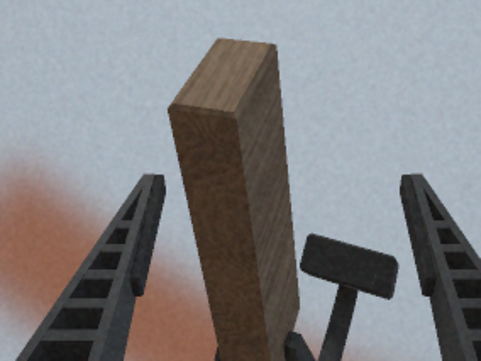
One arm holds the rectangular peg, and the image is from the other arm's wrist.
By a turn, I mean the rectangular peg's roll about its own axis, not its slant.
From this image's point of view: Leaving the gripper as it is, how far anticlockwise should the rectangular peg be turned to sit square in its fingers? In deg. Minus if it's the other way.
-5
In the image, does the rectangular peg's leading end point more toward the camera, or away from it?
toward
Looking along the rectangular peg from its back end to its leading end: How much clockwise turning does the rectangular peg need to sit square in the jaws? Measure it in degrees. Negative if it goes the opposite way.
-5
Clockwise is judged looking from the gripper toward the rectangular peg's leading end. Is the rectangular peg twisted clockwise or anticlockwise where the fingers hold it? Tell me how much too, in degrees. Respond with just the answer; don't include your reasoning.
clockwise, 5 deg
